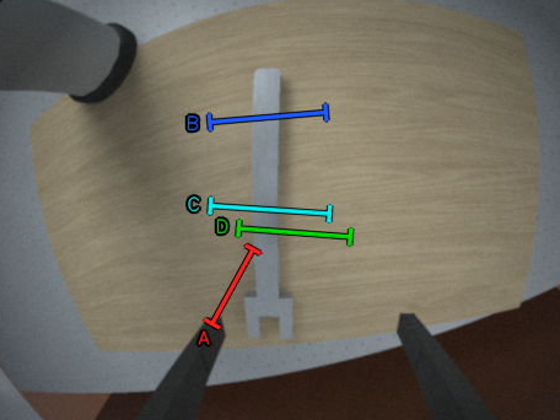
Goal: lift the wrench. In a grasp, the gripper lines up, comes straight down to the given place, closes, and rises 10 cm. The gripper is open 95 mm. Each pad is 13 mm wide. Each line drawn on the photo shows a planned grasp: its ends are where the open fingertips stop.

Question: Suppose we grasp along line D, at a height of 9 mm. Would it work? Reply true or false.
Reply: true
